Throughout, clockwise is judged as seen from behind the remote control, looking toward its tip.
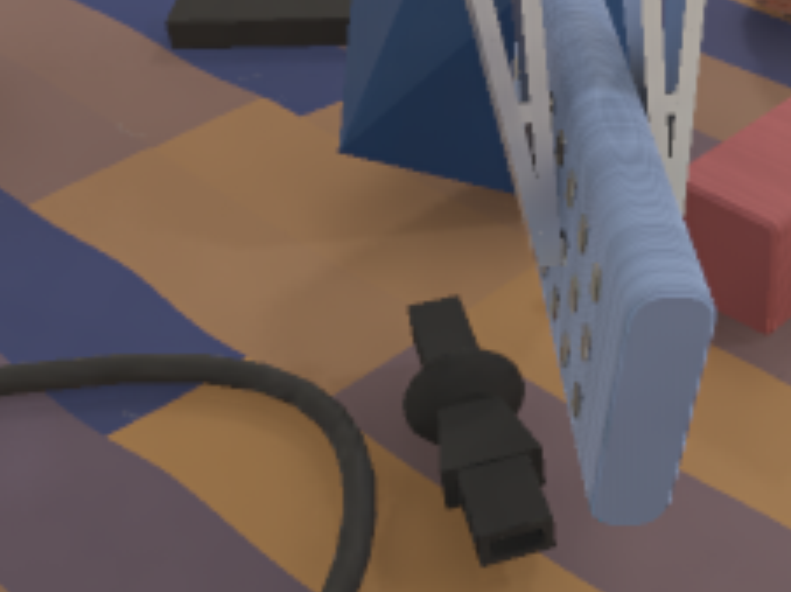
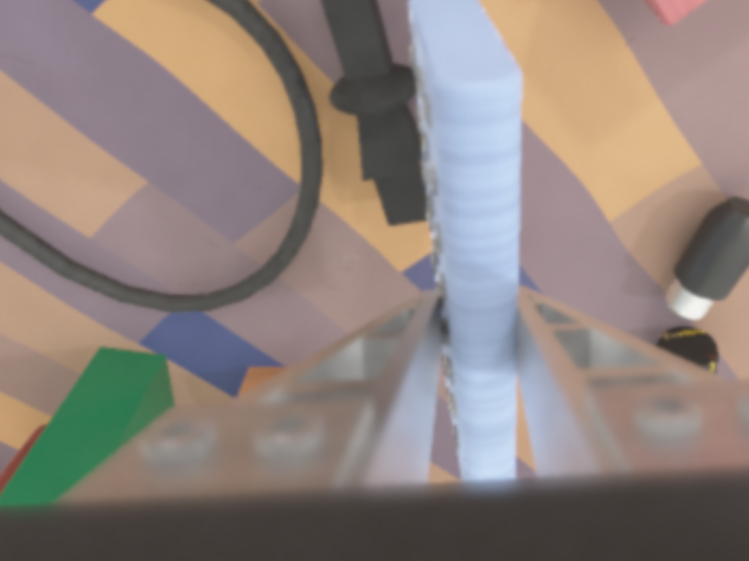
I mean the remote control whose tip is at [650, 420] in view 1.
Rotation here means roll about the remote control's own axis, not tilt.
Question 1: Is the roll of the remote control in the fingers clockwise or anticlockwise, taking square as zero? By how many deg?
8.0° anticlockwise
